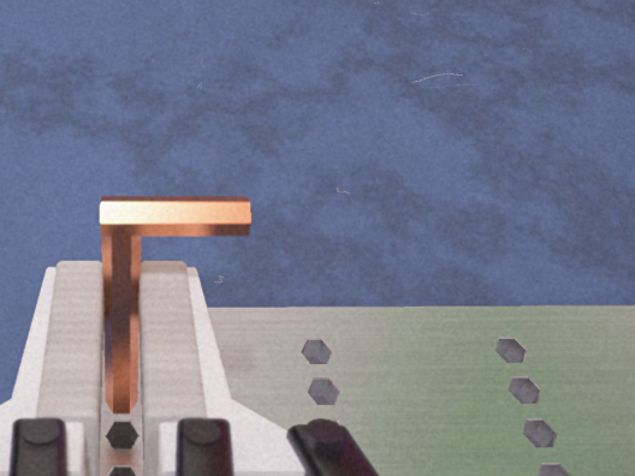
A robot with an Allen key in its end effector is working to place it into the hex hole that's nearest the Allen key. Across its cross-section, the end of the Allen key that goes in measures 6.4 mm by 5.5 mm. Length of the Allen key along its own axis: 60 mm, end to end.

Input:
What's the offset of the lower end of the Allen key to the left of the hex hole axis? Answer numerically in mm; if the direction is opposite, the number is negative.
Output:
0.1
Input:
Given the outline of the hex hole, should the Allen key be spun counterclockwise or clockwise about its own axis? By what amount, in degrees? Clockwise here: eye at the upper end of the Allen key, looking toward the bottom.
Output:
0°
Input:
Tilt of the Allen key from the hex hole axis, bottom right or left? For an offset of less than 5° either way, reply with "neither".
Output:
neither
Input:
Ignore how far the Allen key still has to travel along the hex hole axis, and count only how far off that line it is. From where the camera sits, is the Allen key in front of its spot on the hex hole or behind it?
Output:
behind
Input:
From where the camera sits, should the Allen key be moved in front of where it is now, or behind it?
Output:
in front
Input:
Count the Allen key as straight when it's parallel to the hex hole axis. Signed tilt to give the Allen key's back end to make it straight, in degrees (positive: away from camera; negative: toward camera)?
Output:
-3°
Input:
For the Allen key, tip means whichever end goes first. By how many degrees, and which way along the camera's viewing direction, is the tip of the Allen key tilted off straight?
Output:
3° toward the camera
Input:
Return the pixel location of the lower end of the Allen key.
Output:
(121, 402)
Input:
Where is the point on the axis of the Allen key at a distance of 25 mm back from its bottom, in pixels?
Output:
(121, 330)
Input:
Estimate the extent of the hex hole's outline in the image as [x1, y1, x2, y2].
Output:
[107, 421, 137, 448]
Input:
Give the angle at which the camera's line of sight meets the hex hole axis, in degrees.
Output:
25°
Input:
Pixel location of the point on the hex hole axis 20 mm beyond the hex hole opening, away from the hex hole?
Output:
(121, 387)
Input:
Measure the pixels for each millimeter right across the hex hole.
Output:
4.9
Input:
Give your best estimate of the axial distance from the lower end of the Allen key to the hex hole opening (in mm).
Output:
9.8 mm
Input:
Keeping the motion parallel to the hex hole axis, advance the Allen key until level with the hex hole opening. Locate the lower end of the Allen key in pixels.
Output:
(121, 424)
